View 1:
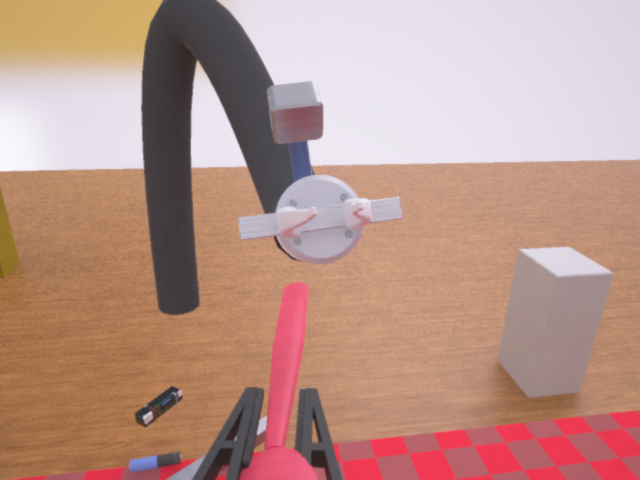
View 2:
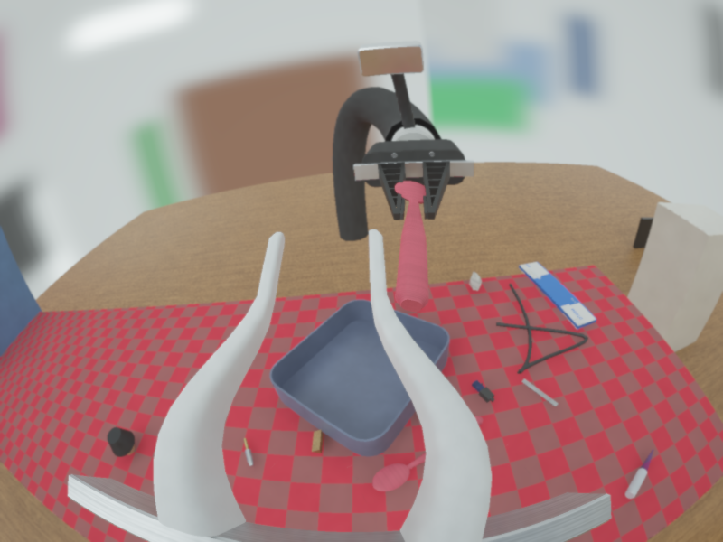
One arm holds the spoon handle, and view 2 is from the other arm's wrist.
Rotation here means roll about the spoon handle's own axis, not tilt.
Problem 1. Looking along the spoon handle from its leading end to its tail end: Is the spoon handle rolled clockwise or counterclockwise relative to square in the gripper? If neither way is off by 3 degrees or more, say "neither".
Clockwise

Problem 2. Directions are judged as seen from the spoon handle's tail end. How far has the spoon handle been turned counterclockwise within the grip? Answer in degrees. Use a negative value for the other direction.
+17.0

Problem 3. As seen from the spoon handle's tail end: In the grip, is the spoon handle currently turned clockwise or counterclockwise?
Counterclockwise
